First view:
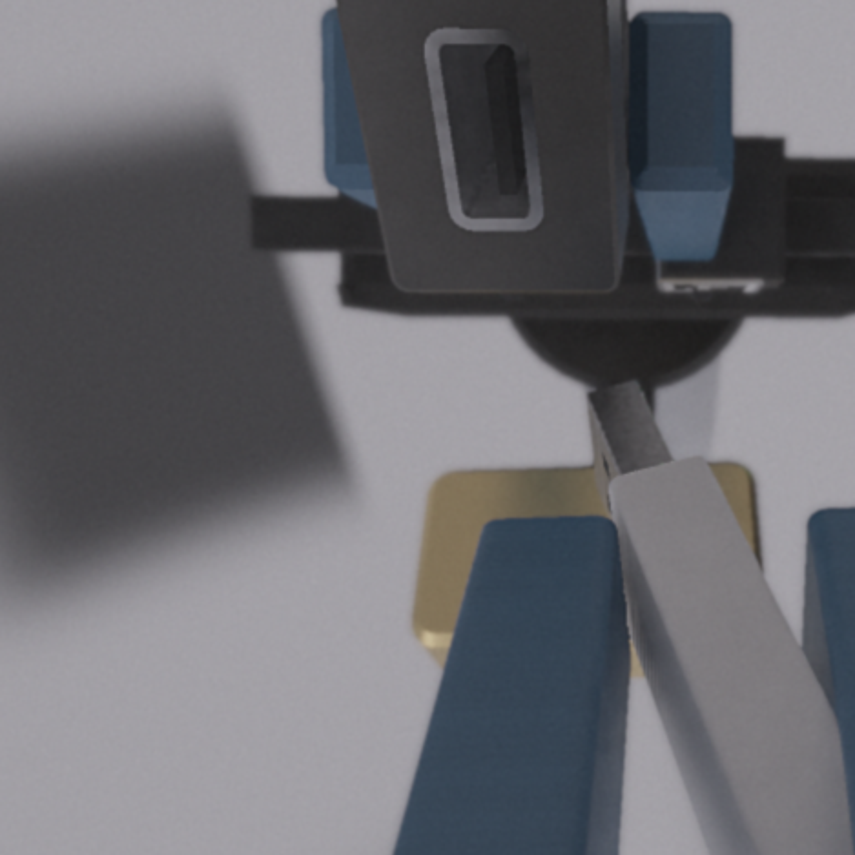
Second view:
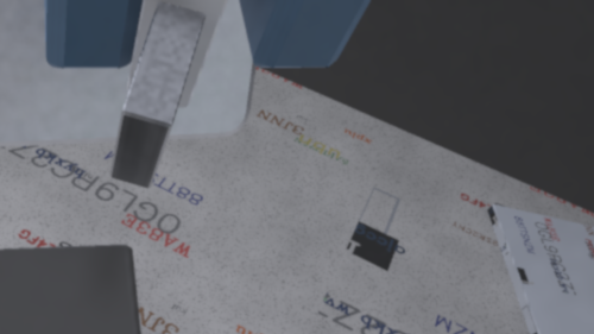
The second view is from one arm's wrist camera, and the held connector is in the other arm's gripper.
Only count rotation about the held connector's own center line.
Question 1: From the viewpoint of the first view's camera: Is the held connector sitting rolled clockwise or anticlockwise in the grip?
Clockwise

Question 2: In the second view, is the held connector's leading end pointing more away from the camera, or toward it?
Toward

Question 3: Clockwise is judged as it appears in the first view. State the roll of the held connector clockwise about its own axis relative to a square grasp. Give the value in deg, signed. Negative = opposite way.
1.9
